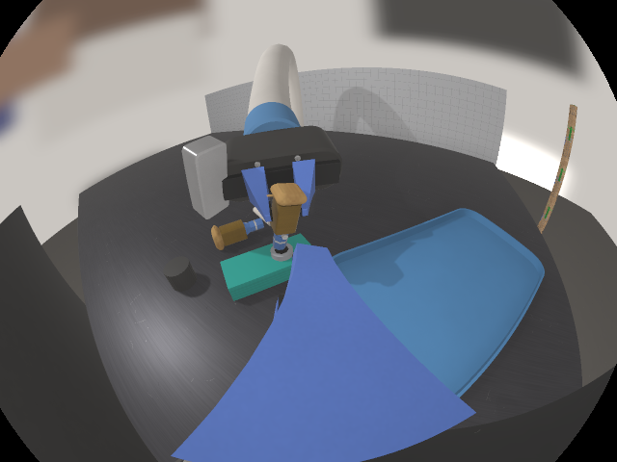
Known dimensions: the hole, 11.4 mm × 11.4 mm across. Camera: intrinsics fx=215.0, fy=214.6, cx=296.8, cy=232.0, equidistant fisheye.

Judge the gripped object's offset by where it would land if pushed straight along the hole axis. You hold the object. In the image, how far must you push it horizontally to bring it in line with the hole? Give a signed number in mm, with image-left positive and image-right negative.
-1 mm
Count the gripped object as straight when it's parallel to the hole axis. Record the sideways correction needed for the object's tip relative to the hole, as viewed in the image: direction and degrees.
Right, 13.6°
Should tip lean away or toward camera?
toward
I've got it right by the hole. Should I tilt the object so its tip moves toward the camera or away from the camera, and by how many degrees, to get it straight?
Tip toward the camera, 7.5°
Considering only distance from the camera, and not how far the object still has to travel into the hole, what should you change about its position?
Move it closer to the camera
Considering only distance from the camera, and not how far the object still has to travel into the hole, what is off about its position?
It is too far from the camera
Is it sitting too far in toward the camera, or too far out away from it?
Too far out away from it
